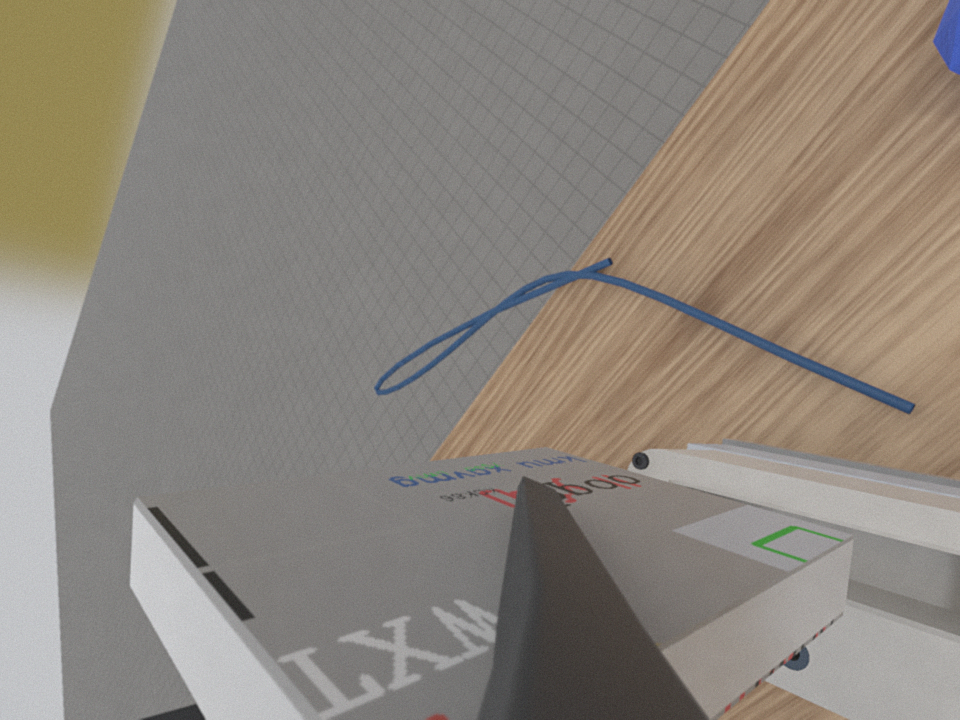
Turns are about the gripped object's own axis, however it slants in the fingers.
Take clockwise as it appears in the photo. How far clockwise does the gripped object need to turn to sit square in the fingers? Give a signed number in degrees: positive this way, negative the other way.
+19
